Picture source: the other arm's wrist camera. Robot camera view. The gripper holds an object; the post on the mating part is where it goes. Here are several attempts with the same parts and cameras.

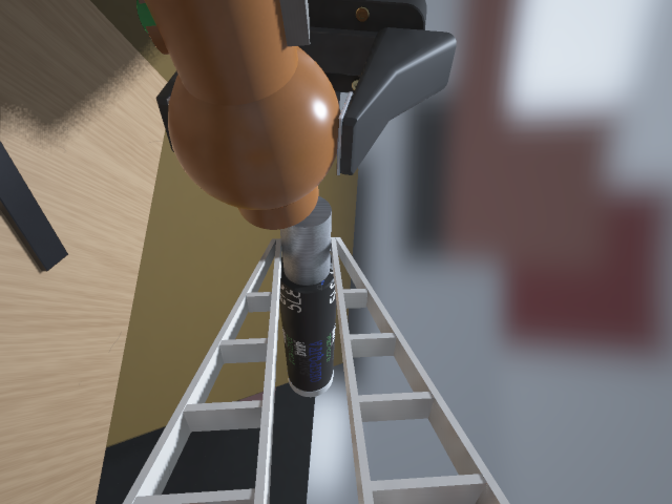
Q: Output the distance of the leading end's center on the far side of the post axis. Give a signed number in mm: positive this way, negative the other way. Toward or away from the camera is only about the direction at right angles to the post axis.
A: 1.1

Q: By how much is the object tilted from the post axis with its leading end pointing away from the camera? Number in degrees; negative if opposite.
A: 16
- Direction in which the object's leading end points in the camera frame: [0.06, 0.47, 0.88]

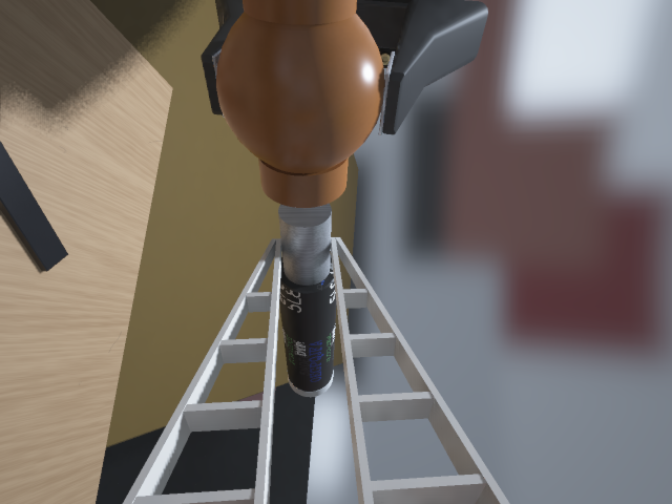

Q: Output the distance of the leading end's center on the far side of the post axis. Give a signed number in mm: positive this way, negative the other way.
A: 0.0

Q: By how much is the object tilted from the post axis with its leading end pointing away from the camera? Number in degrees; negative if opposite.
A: 0
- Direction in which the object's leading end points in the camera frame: [-0.03, 0.71, 0.71]

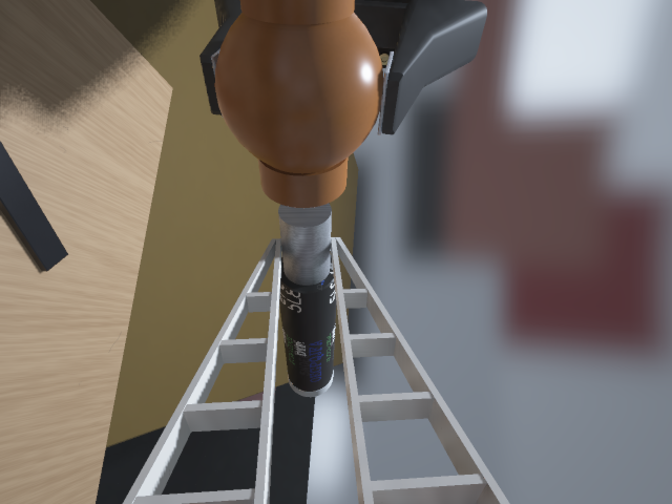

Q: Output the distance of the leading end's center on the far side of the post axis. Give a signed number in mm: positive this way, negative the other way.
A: 0.0

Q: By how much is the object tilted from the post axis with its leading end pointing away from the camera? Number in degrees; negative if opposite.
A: 0
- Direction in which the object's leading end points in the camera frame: [-0.02, 0.71, 0.71]

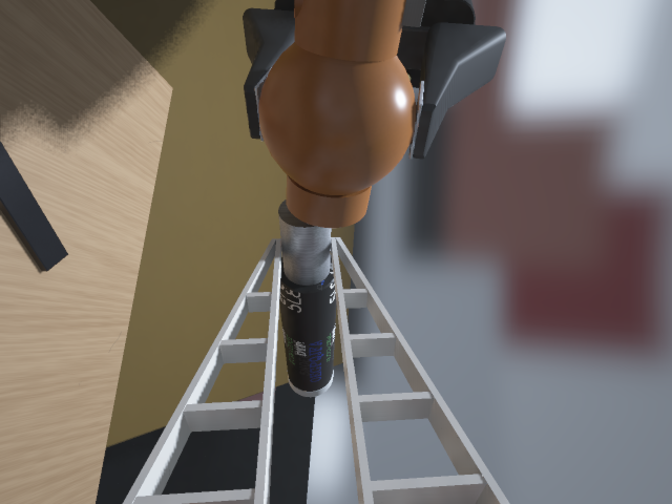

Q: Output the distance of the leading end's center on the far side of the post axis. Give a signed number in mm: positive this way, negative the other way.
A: -0.6

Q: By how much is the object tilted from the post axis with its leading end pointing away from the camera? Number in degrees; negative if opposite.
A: -3
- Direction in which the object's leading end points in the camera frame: [-0.11, 0.74, 0.66]

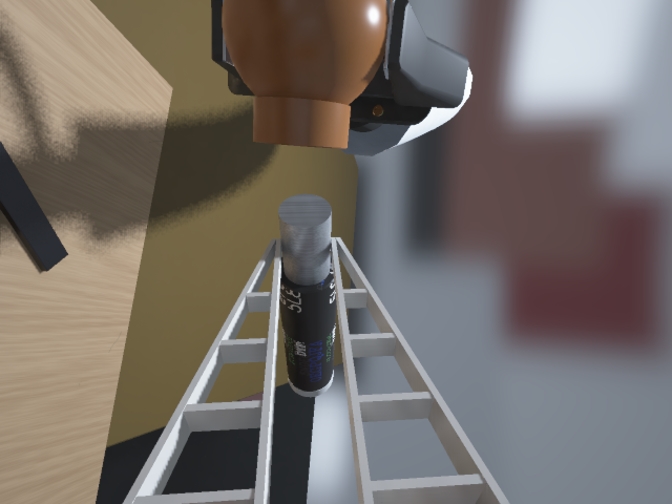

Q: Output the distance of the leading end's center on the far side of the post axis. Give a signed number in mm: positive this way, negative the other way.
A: -2.1

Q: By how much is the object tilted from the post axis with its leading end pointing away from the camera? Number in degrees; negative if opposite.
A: -28
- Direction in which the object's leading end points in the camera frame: [-0.08, 0.96, 0.28]

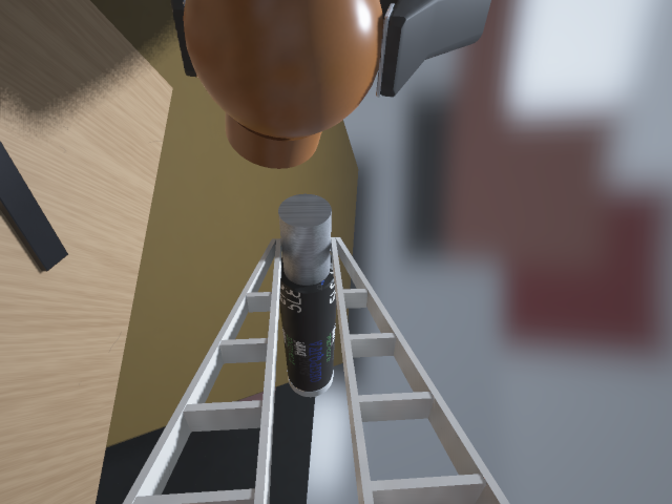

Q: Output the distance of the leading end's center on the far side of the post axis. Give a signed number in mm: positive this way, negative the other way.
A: 2.7

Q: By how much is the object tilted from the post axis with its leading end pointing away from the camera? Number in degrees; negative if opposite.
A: 19
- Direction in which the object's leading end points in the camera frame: [-0.23, 0.45, 0.86]

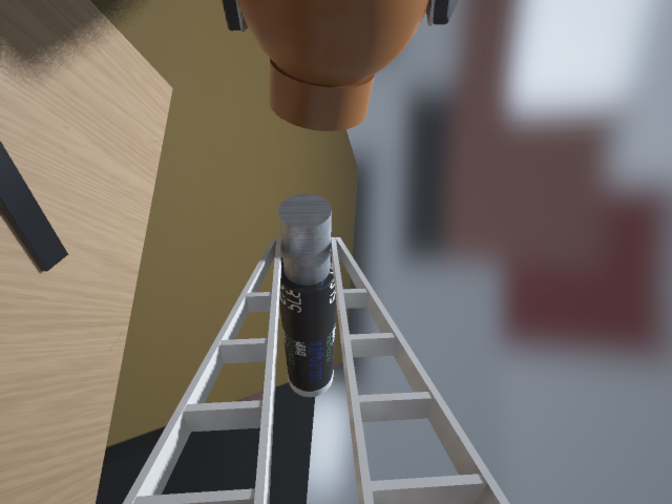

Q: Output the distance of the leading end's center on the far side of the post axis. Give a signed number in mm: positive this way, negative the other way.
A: 1.5

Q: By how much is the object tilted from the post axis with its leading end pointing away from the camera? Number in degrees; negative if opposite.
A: 2
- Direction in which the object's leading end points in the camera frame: [-0.13, 0.68, 0.72]

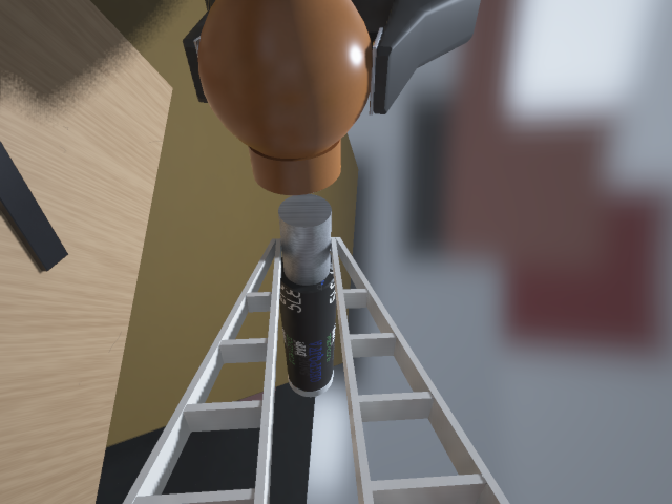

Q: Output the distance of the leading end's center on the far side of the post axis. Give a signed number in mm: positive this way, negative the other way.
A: -0.2

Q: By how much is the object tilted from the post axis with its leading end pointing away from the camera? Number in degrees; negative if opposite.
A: -1
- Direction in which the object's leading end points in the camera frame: [0.02, 0.71, 0.70]
